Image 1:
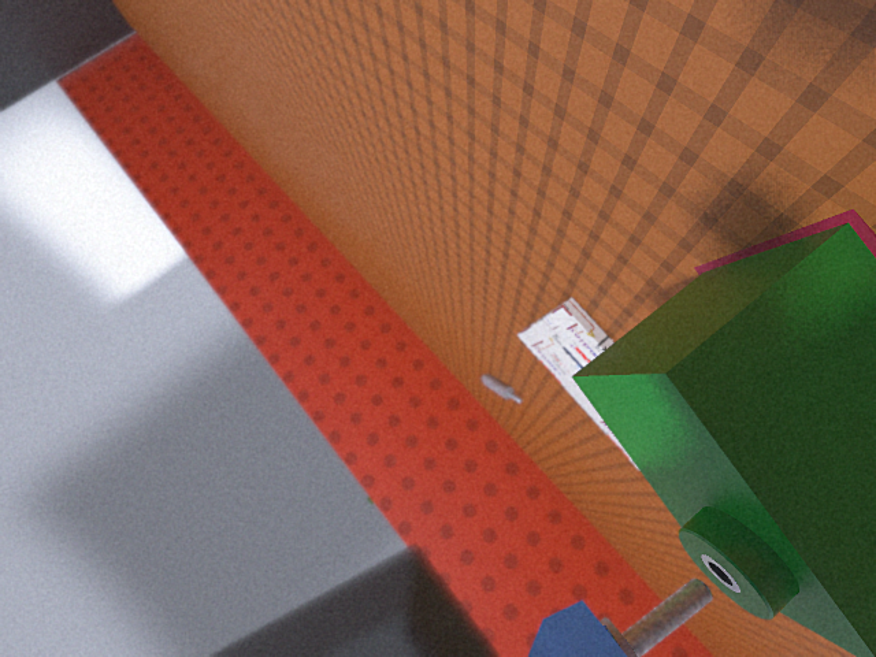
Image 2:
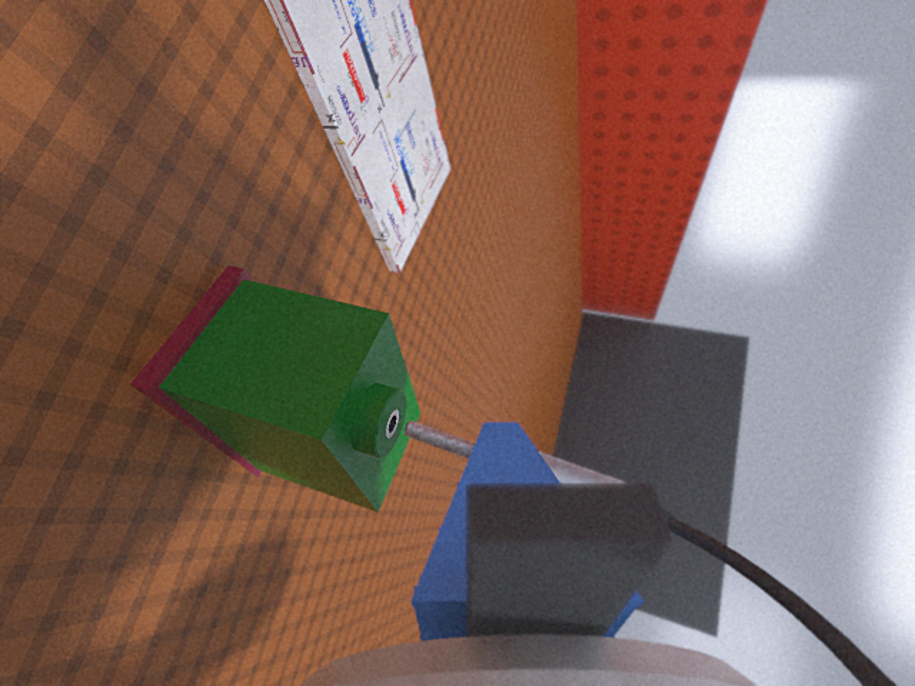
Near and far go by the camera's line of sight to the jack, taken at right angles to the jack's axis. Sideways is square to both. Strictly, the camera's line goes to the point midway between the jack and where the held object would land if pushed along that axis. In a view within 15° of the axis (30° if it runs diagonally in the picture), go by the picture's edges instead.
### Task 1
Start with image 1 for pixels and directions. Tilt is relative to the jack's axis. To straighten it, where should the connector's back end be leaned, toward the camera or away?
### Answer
It should be leaned away from the camera.
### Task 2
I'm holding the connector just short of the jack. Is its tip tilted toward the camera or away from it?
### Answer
Away from the camera.
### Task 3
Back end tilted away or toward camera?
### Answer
toward
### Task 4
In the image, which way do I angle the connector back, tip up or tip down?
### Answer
Tip up
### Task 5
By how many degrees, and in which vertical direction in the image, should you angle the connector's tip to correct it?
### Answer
4° up
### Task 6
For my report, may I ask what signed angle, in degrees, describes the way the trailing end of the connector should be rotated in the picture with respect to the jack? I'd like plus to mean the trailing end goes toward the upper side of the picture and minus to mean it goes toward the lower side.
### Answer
-4°
